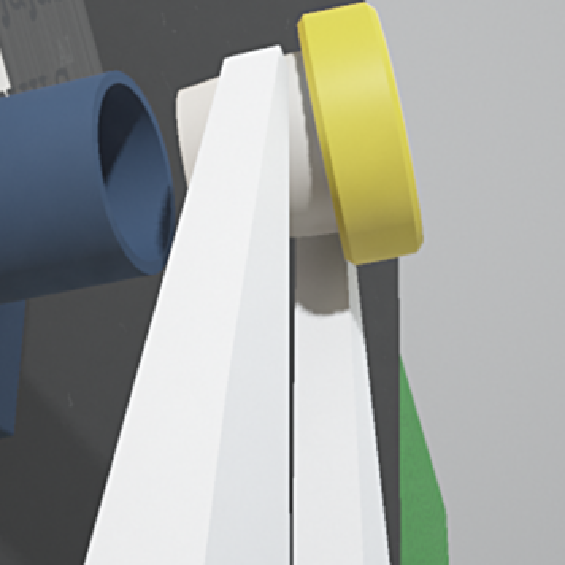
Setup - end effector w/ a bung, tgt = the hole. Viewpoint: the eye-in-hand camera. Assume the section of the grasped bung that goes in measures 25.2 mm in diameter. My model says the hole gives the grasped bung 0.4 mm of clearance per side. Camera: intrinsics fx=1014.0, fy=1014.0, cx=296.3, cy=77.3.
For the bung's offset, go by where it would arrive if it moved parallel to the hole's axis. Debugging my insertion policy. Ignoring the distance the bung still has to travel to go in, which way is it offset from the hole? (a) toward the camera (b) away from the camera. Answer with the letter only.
a
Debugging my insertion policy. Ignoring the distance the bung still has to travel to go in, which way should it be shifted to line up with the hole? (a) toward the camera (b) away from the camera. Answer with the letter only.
b
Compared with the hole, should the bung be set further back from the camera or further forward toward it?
Further back
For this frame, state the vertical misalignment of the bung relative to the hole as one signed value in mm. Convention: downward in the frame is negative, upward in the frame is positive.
-1.0 mm
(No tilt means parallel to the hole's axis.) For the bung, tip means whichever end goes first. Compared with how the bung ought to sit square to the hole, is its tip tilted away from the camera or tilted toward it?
Toward it
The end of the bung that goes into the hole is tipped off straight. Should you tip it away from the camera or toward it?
away
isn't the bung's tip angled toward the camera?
yes
